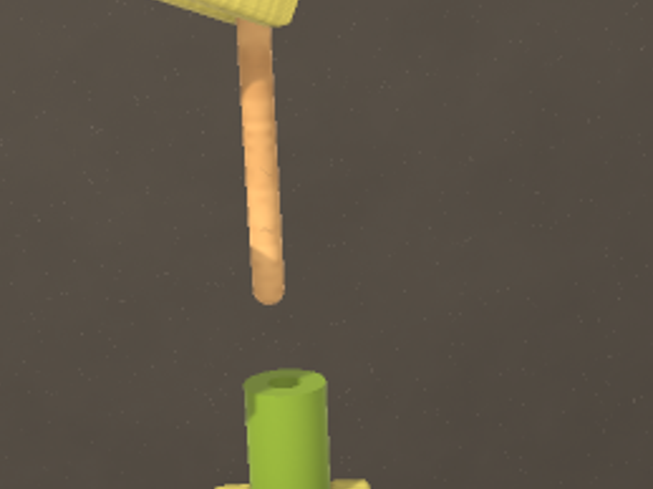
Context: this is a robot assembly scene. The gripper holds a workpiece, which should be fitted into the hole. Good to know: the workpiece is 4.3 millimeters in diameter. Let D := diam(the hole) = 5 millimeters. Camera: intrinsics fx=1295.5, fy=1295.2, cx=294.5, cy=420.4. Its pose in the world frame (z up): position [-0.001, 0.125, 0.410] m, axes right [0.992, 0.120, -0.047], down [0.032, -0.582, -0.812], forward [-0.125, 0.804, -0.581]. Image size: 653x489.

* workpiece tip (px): [269, 303]
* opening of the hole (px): [284, 382]
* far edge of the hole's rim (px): [284, 376]
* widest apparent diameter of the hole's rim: 36 px
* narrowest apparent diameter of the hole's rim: 12 px
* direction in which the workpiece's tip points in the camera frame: [0.05, 0.93, 0.35]
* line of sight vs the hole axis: 71°
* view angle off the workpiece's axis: 75°
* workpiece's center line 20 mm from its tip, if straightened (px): [261, 157]
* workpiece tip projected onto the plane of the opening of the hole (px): [274, 381]

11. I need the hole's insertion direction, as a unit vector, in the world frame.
[0.04, -0.25, -0.97]

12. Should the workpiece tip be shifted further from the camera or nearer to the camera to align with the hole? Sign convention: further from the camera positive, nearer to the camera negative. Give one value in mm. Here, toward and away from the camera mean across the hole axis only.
-1

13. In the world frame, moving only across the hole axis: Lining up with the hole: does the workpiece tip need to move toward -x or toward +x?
+x

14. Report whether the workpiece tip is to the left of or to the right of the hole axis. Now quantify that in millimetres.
left, 1 mm

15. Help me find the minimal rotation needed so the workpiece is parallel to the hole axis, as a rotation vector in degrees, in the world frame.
[0, 0, 0]
